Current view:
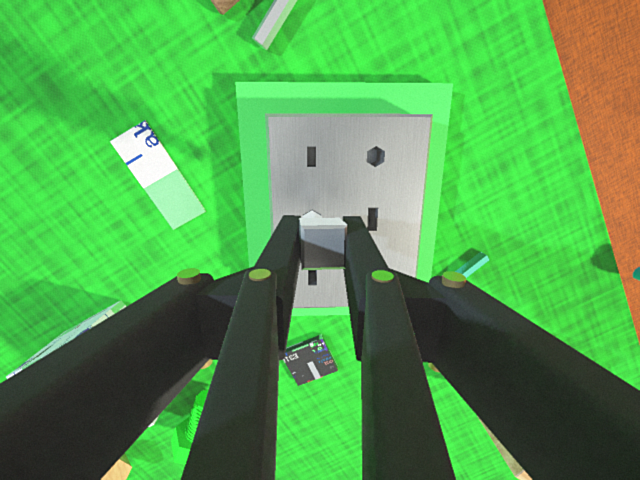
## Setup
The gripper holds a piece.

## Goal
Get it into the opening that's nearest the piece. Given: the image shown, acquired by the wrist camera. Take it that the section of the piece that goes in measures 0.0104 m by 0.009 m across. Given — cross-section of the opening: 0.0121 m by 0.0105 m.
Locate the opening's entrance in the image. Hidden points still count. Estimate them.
(312, 219)
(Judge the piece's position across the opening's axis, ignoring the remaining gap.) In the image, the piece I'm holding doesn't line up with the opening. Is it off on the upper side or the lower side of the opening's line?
upper
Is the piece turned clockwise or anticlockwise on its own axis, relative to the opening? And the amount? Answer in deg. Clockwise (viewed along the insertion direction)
1° clockwise
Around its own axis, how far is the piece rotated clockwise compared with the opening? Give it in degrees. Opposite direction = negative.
1
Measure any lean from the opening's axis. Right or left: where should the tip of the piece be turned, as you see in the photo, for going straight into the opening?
right
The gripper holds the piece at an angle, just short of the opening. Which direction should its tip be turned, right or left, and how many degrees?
Right, 3 degrees
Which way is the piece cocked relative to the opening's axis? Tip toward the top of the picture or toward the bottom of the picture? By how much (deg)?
5° down
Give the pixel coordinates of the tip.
(311, 220)
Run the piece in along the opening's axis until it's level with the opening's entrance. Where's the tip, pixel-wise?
(311, 210)
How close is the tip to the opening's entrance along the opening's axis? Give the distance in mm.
Unclear from nearly end-on: about 10 to 29 mm. A look from the side would help.
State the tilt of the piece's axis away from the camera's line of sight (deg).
10
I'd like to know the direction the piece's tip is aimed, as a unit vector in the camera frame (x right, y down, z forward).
[-0.09, -0.21, 0.97]
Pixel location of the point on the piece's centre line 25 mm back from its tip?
(315, 230)
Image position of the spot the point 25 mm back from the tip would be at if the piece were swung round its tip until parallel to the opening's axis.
(312, 234)
